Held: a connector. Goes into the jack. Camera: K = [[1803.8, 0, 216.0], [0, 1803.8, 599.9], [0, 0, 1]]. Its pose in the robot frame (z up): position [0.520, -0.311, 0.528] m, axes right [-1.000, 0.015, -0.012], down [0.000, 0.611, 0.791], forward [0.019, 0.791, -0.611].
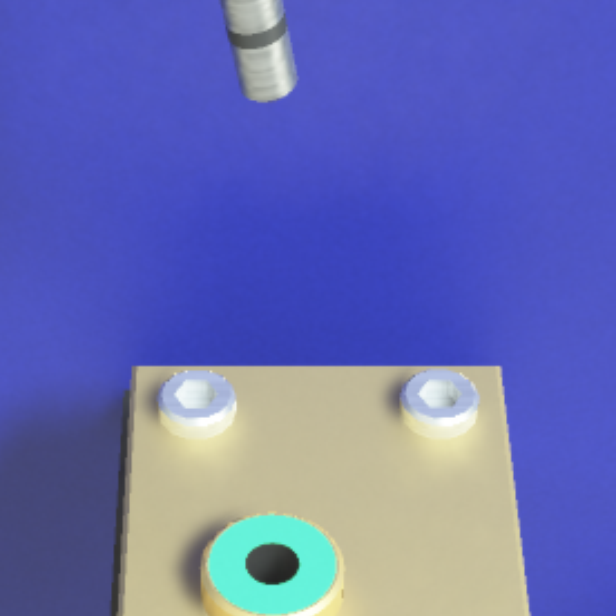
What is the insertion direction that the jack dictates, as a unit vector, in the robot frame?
[0.00, 1.00, 0.00]
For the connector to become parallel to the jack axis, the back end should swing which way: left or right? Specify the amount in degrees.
11° right
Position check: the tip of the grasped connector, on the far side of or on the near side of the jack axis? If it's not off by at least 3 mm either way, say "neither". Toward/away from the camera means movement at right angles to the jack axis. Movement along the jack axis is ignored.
Far side
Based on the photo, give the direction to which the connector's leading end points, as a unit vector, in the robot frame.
[-0.19, 0.98, 0.00]
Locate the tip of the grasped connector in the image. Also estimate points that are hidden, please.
(270, 89)
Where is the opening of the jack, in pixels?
(272, 563)
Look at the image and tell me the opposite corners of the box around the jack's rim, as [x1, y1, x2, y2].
[245, 543, 299, 585]
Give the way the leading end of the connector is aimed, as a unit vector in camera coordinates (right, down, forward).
[0.20, 0.60, 0.77]
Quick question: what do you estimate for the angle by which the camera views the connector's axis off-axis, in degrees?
54
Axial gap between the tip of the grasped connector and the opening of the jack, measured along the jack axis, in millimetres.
36 mm
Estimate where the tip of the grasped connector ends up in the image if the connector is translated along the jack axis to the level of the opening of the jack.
(266, 488)
